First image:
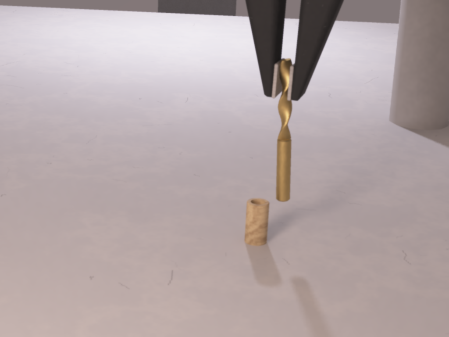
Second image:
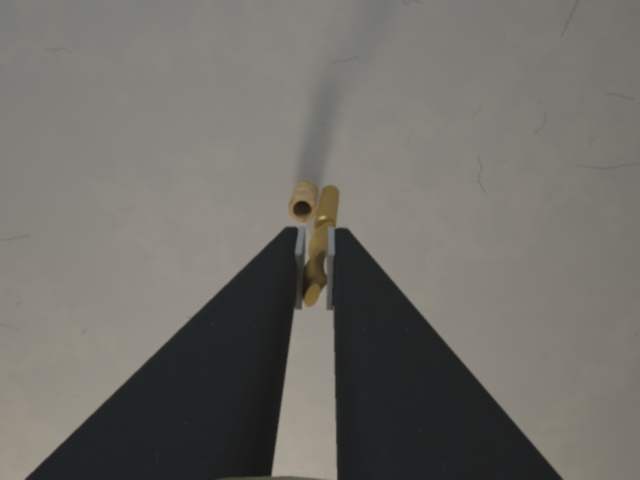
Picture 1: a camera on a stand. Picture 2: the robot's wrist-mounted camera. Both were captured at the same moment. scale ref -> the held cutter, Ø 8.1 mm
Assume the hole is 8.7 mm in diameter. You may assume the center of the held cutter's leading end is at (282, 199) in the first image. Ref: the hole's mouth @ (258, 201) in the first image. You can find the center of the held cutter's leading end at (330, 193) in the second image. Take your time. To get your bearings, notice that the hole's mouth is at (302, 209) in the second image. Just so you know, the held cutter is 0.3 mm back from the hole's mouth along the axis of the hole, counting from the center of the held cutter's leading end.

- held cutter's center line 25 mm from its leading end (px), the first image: (283, 158)
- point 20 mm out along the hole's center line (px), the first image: (260, 168)
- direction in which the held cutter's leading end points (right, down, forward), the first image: [0.00, 0.94, 0.33]
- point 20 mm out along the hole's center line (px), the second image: (298, 226)
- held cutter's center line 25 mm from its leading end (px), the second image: (326, 214)
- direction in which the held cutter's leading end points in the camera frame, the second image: [0.08, -0.43, 0.90]
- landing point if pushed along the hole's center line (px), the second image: (330, 192)
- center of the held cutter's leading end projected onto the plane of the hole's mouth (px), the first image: (282, 200)
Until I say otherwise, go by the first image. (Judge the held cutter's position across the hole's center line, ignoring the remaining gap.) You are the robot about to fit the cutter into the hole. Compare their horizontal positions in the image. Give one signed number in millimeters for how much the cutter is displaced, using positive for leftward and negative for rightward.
-14.1 mm
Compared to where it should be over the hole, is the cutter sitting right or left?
right
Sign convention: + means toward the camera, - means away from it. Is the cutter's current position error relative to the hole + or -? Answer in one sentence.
The error is -.
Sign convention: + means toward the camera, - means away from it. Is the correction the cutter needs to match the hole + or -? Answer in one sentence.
The correction is +.
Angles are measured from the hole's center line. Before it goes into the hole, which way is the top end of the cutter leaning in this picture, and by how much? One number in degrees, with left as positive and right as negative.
3°
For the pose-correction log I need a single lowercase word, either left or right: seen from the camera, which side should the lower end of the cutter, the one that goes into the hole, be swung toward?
left
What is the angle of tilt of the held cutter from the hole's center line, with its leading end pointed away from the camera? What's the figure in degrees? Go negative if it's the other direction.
1
